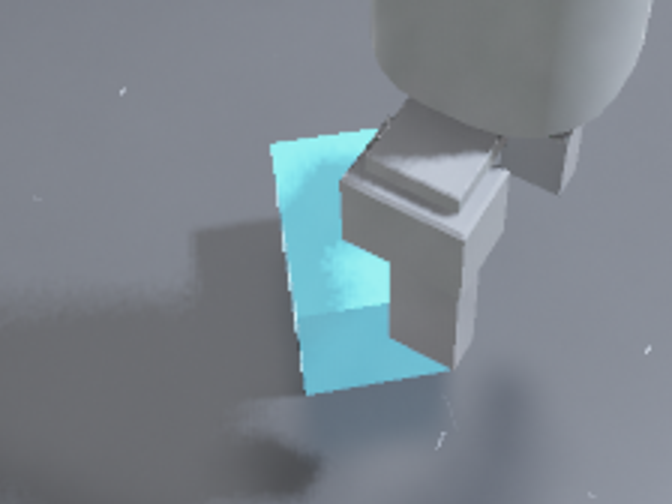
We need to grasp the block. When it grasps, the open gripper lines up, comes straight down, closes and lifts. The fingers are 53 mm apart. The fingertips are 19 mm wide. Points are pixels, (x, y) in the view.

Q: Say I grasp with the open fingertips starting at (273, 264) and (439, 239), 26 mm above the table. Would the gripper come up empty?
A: No.
